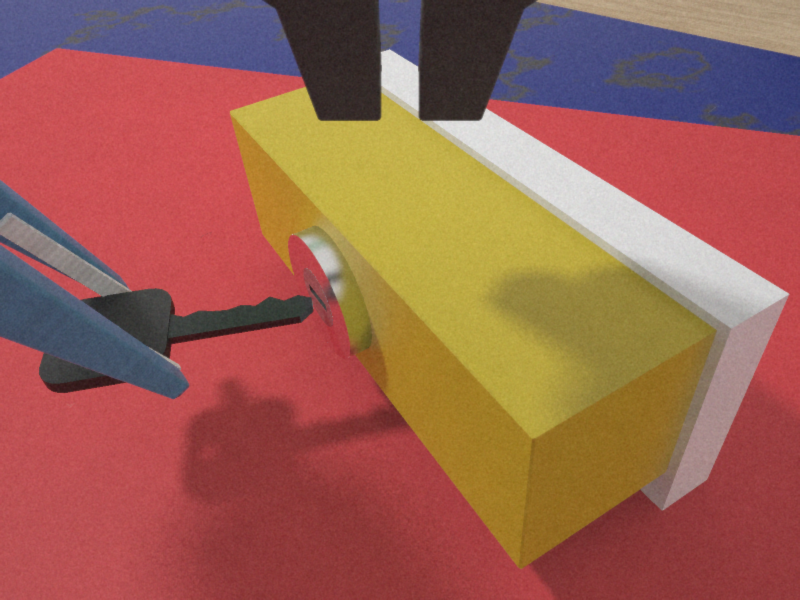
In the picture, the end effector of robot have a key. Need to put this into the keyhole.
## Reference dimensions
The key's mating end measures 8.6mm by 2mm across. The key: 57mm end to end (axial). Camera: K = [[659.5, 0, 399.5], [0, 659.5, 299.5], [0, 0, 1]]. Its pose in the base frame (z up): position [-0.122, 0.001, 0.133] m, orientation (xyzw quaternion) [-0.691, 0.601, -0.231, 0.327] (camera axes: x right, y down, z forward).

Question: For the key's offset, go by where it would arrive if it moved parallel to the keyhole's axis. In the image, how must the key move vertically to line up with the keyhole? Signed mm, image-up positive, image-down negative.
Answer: +1 mm
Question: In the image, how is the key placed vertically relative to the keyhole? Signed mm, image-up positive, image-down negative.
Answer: -1 mm
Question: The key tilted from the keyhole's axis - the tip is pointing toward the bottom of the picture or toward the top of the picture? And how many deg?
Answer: down, 15 deg
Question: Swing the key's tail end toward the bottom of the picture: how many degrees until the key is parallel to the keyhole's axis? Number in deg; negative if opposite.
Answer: 15
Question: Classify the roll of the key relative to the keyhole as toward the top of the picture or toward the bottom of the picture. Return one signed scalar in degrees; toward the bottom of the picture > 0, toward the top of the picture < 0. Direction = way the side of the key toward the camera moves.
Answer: 0
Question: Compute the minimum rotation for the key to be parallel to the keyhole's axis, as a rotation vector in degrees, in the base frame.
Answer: [-1, -1, 21]
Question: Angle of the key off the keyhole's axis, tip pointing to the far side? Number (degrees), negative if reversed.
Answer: -15
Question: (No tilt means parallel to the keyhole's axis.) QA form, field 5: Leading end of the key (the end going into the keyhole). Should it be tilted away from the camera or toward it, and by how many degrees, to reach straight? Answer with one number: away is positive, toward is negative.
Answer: 15°
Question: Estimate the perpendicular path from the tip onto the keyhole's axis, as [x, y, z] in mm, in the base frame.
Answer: [1.3, 1.1, -0.4]
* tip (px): (312, 304)
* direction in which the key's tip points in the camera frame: [0.98, -0.16, 0.09]
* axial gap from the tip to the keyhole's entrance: 2 mm
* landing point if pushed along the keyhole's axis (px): (321, 300)
